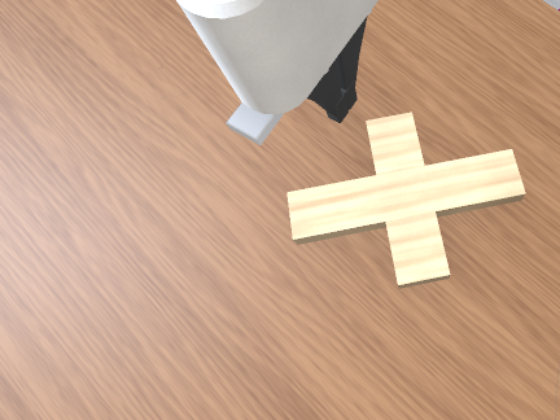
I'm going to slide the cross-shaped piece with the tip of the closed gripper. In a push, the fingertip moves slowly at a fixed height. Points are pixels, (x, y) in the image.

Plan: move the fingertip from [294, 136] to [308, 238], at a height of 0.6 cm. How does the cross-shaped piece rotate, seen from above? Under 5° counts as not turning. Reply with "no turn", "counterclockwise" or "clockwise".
counterclockwise
